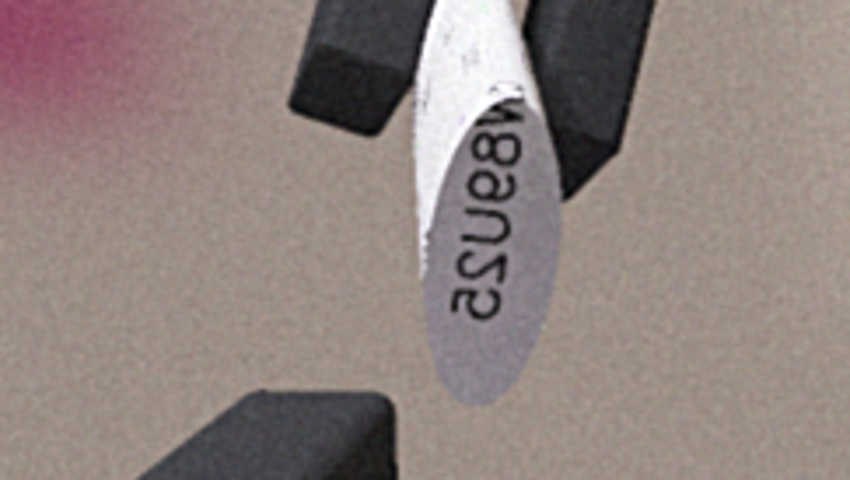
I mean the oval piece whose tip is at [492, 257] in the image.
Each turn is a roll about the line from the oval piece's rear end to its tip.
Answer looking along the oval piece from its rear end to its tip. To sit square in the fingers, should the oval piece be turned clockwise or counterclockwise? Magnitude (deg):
13 degrees counterclockwise

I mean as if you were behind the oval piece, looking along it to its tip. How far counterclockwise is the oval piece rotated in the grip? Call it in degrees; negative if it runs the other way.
-13

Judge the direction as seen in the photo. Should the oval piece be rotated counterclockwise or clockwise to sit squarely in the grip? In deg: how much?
13 degrees clockwise

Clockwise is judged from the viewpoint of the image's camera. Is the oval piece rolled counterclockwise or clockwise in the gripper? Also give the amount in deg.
13 degrees counterclockwise
